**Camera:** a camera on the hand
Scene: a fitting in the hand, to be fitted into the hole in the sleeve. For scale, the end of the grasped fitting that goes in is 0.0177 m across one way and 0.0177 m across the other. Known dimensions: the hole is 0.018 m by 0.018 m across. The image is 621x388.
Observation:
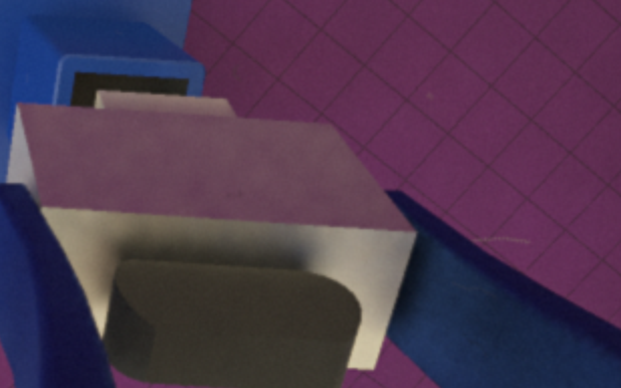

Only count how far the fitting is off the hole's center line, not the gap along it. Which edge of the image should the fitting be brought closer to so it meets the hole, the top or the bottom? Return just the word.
bottom
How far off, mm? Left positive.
1.0 mm
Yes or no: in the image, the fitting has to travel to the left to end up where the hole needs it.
No
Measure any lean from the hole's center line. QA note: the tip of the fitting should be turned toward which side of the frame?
Left
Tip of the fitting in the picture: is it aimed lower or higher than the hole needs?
higher
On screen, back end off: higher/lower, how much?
Lower, 7°
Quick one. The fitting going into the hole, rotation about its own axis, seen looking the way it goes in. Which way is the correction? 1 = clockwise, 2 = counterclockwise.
1
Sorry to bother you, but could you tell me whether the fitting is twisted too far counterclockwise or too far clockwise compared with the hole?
Counterclockwise
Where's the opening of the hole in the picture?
[123, 130]
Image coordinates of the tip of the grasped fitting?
[149, 148]
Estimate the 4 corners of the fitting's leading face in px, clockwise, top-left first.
[99, 90], [220, 98], [197, 203], [81, 195]
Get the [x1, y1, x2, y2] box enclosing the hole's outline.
[57, 71, 189, 187]
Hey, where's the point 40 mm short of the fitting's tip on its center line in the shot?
[227, 323]
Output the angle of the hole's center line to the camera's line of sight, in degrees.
27°
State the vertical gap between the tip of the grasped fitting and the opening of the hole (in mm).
14.3 mm
